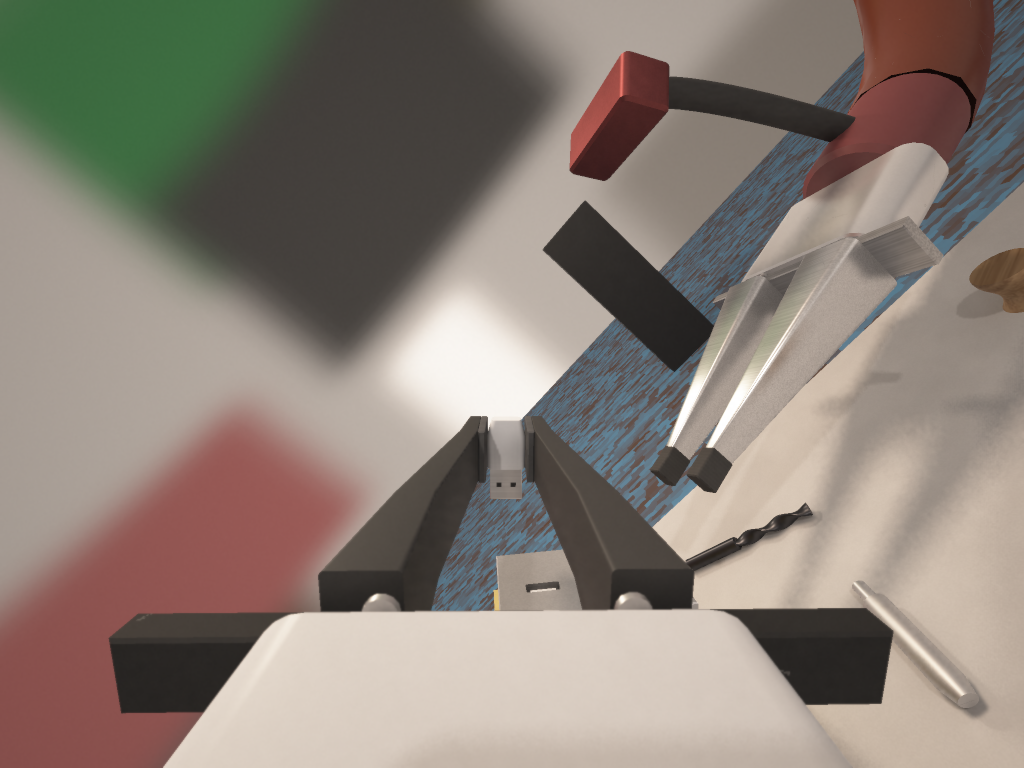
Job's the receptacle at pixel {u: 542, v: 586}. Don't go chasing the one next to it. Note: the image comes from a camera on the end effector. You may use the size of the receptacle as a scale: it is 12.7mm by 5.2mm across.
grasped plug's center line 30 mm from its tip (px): (506, 420)
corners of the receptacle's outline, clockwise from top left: (525, 584), (558, 581), (560, 589), (526, 592)
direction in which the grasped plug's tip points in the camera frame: [-0.01, 0.98, 0.17]
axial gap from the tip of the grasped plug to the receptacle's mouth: 3.27 cm
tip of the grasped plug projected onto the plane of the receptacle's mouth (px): (511, 574)

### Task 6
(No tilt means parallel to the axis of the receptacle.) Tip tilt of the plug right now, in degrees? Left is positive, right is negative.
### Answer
+4°

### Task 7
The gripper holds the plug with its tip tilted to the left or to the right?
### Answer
The tip is tilted to the left.

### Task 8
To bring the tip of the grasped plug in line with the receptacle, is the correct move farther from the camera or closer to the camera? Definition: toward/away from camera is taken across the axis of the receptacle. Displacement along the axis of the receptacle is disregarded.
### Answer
closer

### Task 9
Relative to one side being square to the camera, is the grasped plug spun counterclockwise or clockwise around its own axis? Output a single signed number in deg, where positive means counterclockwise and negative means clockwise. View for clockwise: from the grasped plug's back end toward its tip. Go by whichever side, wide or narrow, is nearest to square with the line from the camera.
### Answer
0

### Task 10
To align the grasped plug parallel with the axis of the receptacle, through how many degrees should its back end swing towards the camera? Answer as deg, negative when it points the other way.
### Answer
0
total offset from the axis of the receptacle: 1.48 cm
